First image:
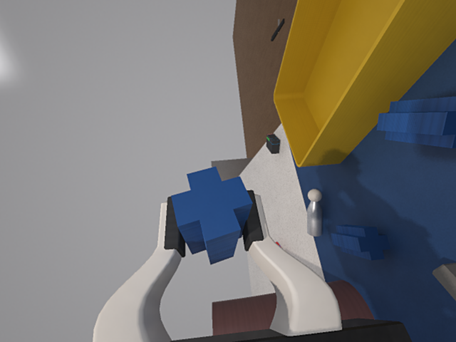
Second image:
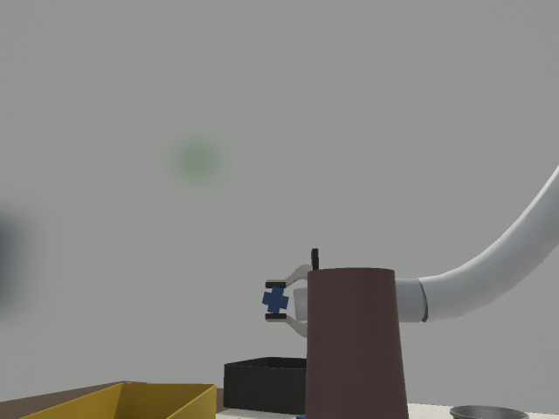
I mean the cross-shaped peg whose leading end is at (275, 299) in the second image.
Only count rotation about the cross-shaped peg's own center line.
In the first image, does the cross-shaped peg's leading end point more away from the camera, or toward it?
Away
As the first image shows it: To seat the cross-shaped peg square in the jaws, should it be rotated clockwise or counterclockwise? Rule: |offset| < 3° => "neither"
Clockwise
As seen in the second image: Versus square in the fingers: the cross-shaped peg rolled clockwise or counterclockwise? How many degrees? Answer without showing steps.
Clockwise, 13°
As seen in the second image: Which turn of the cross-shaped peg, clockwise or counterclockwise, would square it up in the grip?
Counterclockwise
